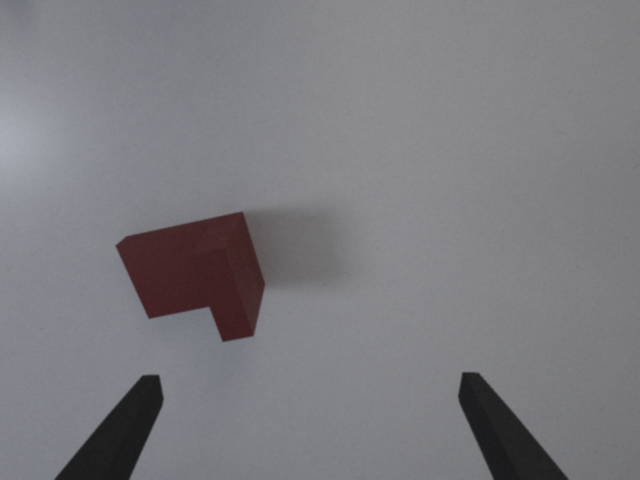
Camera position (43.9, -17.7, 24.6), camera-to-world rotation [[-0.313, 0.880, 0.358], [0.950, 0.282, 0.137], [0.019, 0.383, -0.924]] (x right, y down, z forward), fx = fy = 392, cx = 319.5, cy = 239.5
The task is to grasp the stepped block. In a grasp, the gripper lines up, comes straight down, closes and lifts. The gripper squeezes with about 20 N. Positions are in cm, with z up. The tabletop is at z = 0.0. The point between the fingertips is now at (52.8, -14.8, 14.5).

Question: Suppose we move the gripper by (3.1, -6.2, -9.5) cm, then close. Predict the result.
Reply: It's held firmly, and lifts cleanly.

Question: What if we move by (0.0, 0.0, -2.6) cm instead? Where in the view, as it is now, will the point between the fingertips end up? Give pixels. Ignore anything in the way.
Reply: (312, 336)

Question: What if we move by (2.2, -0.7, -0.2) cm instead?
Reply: (274, 423)

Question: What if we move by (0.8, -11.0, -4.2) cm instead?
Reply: (42, 260)

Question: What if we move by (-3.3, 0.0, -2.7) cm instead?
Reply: (339, 263)

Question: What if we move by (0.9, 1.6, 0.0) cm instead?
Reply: (349, 415)

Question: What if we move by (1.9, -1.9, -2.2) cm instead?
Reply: (250, 369)

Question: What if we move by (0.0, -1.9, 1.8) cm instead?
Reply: (245, 416)

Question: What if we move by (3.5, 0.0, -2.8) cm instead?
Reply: (287, 398)
